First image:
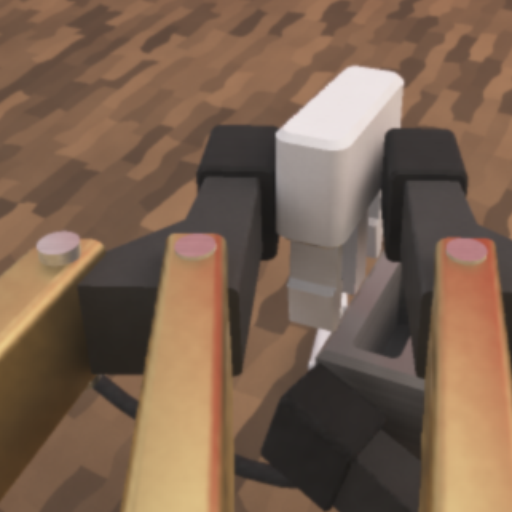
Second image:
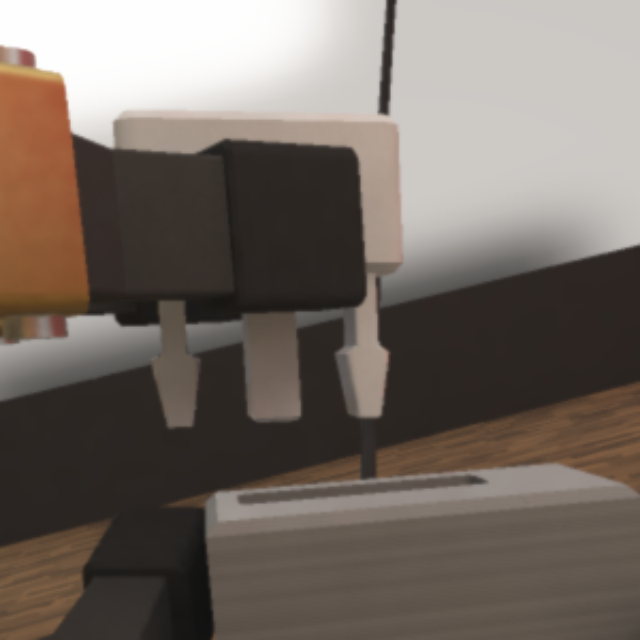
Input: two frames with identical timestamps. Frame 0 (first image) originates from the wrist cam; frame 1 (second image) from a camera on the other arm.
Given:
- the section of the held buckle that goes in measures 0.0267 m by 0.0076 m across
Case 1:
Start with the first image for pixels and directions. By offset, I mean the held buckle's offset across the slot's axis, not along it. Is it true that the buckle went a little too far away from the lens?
No

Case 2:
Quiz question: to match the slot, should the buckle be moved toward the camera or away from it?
Away from it

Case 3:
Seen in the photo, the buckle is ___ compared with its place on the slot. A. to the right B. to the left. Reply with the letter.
B

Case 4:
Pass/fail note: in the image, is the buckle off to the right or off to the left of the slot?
Off to the left

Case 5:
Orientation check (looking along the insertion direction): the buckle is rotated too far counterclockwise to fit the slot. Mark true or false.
True

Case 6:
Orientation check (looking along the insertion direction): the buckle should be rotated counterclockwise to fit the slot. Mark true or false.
False

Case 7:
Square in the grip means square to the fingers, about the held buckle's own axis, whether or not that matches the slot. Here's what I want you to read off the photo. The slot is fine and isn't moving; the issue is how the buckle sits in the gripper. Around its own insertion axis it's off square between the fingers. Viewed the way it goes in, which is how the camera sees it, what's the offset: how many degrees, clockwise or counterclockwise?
20 degrees clockwise
